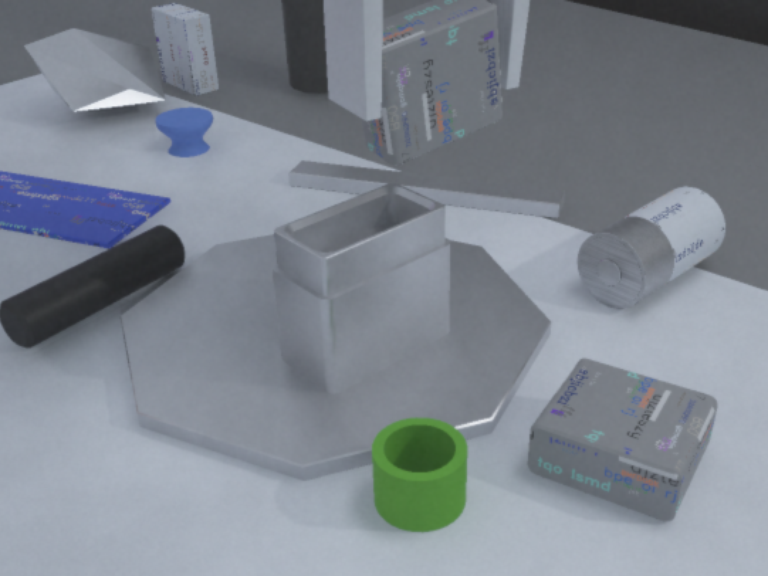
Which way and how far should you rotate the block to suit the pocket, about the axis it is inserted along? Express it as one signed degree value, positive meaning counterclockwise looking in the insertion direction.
+10°

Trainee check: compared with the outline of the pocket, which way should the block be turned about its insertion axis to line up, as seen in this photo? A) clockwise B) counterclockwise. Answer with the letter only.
B

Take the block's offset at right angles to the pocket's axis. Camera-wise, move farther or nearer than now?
Nearer

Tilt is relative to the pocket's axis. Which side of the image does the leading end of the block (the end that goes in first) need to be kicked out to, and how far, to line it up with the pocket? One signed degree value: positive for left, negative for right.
6°

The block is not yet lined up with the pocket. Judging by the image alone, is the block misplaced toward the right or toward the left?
Toward the right

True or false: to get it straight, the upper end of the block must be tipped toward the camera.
False

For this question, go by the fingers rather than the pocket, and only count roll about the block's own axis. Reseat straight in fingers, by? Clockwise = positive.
-2°

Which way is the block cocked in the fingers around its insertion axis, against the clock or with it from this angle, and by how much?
With the clock, 2°
